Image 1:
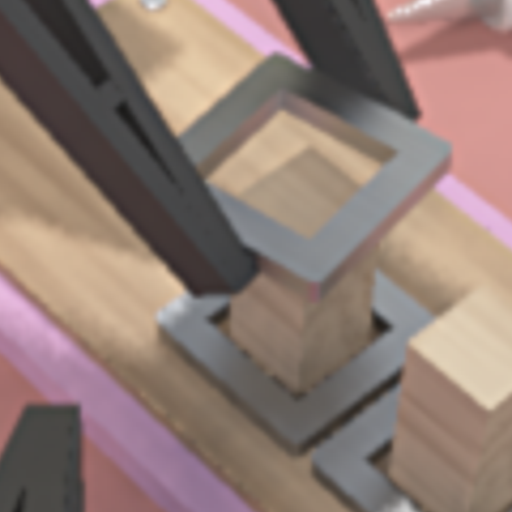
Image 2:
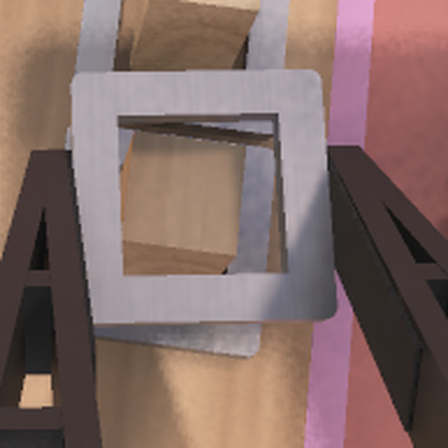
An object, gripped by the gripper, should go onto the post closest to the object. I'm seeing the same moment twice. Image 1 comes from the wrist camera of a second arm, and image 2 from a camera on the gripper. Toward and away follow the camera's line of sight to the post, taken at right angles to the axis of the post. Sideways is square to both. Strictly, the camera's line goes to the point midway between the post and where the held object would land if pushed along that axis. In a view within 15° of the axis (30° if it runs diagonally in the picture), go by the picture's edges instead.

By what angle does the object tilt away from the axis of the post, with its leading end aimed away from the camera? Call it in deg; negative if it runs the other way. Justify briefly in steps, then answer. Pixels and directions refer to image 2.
If it were straight, the object would be seen about 15° from end-on
It's seen about 13° from end-on
Its rear end leans 15 - 13 = 2° closer to the camera, so its leading end points farther from the camera
=> 2

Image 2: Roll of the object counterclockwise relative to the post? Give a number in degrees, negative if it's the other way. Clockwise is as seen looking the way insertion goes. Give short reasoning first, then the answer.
Across its leading end, its midline runs from (72, 201) to (321, 197)
Matched to the post, that would run from (73, 183) to (321, 216)
So it's rolled about 9° counterclockwise
=> 9

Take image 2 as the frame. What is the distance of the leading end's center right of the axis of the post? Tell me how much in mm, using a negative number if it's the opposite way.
1.7
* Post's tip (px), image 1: (308, 200)
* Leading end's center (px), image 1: (294, 183)
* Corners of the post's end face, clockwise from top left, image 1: (233, 197), (310, 144), (384, 203), (307, 258)
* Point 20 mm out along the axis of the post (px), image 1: (316, 90)
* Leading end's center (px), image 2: (197, 199)
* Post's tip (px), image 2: (184, 192)
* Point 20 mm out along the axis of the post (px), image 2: (208, 148)
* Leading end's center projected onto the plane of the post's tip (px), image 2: (194, 205)
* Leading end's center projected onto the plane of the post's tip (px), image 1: (293, 198)
